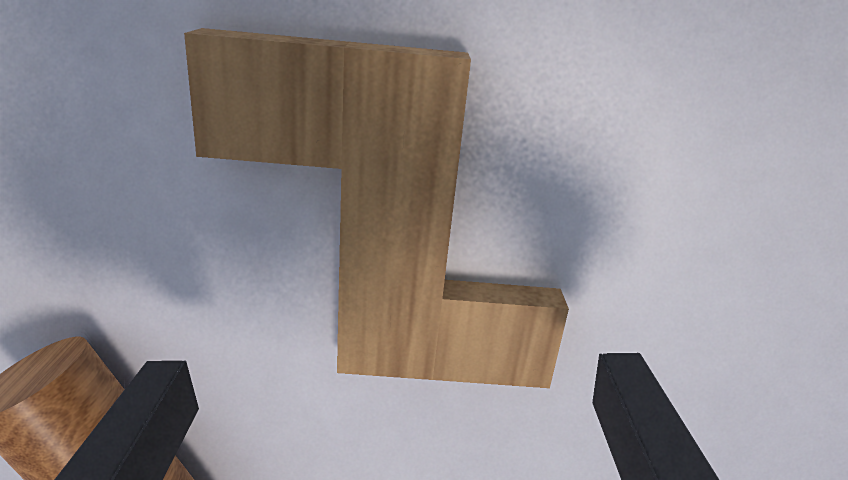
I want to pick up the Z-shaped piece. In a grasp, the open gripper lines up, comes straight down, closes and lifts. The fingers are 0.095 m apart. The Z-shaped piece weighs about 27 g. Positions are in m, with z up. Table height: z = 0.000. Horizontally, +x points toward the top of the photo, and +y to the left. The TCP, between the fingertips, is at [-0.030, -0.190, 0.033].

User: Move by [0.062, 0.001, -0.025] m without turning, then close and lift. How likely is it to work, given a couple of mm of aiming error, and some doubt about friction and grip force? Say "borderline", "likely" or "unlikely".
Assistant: borderline

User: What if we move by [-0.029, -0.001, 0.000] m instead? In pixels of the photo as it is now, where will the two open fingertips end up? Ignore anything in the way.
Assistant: [218, 471] and [585, 466]

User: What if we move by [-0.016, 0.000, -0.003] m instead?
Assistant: [207, 425] and [582, 420]

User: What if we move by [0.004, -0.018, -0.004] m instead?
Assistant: [269, 361] and [666, 354]
